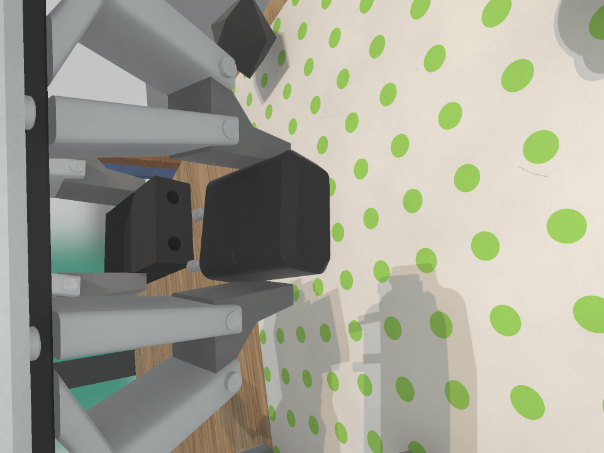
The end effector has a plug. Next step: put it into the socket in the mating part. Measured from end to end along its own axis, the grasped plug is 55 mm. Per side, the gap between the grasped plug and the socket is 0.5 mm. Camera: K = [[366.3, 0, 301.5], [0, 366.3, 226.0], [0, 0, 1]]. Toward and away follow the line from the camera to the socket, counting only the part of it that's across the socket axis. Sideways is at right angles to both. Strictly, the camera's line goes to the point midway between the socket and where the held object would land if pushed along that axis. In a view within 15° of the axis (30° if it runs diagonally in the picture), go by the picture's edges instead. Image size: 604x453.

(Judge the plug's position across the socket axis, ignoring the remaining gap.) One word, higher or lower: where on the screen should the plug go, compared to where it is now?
higher
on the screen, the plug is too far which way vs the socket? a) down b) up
a
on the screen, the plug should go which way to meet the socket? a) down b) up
b
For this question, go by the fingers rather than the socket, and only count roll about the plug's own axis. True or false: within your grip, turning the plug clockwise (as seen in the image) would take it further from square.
True
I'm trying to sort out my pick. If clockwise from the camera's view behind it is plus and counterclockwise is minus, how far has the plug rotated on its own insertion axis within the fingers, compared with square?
14°
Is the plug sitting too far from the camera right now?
No
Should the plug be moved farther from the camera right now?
Yes
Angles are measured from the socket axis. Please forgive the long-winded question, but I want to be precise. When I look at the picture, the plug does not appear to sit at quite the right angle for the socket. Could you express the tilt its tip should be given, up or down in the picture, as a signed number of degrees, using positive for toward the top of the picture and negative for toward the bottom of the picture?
-7°
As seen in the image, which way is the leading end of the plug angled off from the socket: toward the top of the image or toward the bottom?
top
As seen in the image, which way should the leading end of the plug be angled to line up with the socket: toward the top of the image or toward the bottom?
bottom
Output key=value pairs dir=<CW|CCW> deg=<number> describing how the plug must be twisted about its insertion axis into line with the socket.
dir=CCW deg=5
